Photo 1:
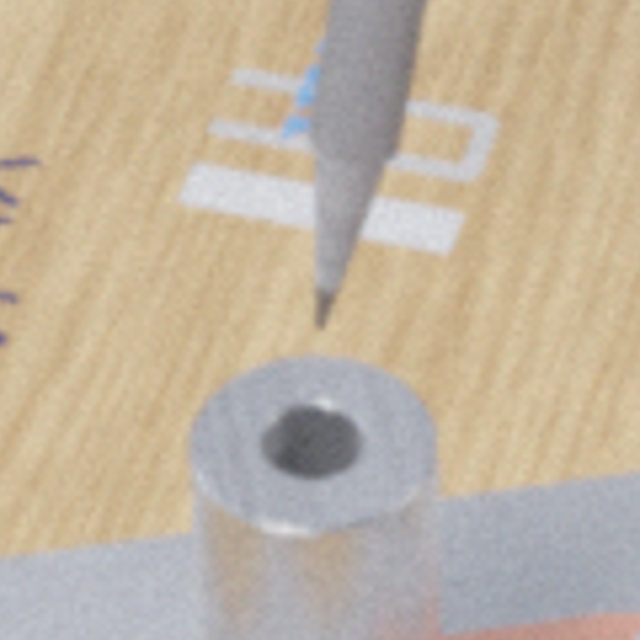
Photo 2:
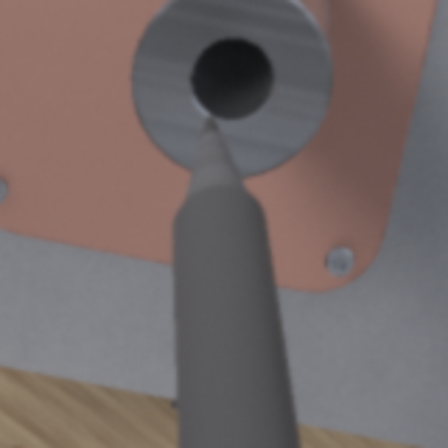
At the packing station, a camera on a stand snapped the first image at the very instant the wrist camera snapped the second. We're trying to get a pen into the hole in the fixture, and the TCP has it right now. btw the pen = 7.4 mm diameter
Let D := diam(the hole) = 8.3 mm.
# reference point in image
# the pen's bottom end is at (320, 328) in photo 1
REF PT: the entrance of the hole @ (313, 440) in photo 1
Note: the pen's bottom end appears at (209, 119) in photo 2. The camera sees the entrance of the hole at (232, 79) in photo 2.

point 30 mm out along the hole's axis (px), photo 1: (305, 170)
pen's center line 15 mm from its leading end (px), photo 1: (348, 168)
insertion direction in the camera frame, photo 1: [0.01, 0.67, 0.74]
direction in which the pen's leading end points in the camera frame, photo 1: [-0.15, 0.80, 0.58]
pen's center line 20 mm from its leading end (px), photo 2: (221, 245)
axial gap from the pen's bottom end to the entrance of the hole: 13.8 mm
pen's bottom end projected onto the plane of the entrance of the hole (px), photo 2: (220, 83)
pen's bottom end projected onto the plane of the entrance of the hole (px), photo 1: (323, 449)
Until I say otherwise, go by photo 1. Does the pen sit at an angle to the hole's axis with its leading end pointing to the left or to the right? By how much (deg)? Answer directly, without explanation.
10° left
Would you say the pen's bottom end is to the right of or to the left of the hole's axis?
right
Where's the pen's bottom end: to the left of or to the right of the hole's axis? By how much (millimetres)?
0.8 mm right
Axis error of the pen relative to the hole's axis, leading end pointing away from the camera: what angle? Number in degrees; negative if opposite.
-11
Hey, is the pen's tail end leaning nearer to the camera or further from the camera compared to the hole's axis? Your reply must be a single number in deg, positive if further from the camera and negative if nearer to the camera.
11
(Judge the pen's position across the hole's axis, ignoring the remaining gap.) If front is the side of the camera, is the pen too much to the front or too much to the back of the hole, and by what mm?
Too much to the front, 1.0 mm.
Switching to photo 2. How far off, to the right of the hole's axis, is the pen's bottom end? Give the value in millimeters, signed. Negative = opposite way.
-1.2
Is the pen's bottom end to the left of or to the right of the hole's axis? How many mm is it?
1.2 mm left
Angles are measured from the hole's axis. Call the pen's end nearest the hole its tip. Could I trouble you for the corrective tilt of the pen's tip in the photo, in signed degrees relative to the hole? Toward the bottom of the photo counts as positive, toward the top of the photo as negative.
+13°
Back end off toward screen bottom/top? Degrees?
Toward screen bottom, 13°
